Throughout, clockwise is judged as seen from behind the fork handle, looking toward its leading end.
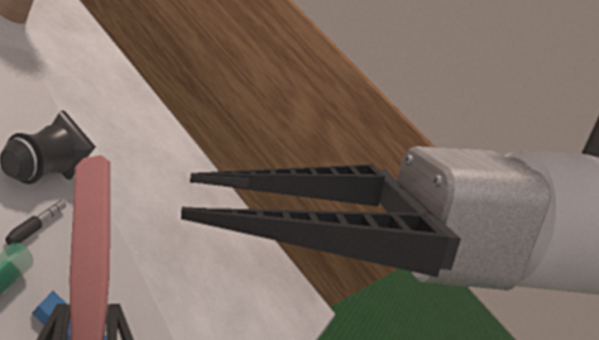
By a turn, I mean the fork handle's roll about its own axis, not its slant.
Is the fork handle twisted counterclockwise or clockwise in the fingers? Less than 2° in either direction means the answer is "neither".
counterclockwise
